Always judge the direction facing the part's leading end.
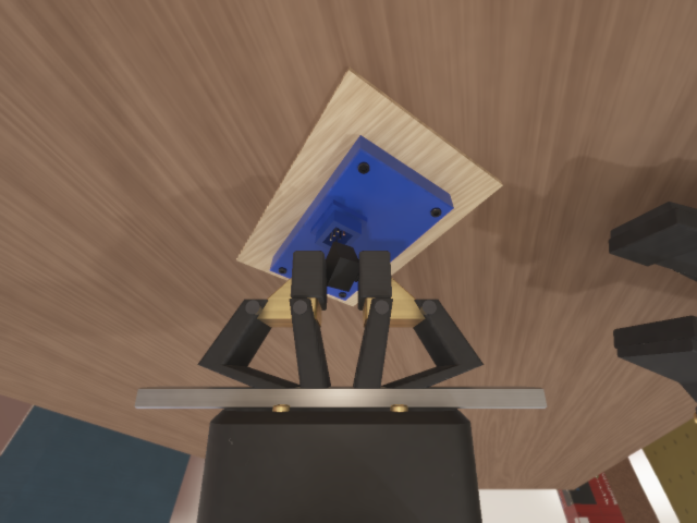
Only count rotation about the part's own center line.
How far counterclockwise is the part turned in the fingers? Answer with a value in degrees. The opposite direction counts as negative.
24
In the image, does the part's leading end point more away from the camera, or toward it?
away
